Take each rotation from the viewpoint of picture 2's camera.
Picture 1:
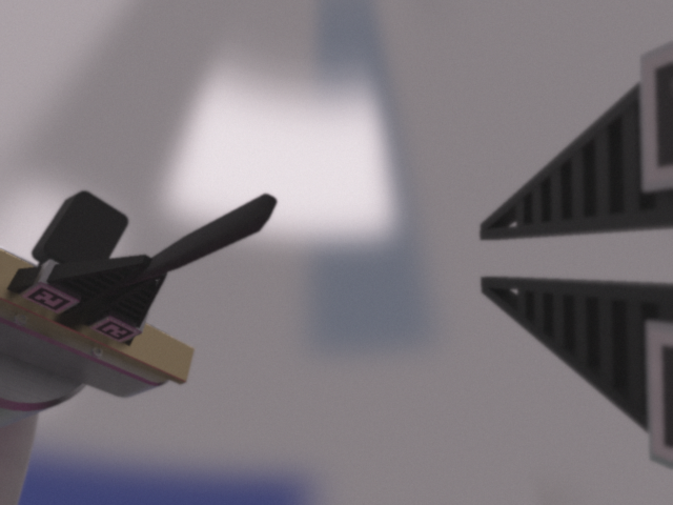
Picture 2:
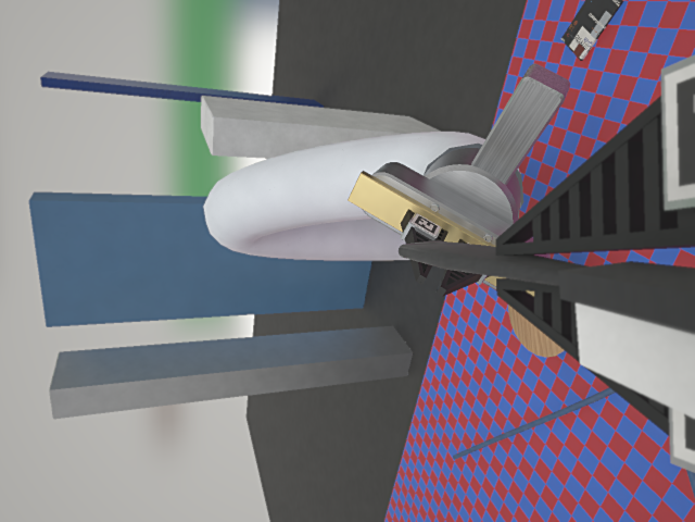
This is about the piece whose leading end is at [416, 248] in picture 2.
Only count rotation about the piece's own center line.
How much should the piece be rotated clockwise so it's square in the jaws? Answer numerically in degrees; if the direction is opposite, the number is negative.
6

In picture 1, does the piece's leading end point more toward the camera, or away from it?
Toward
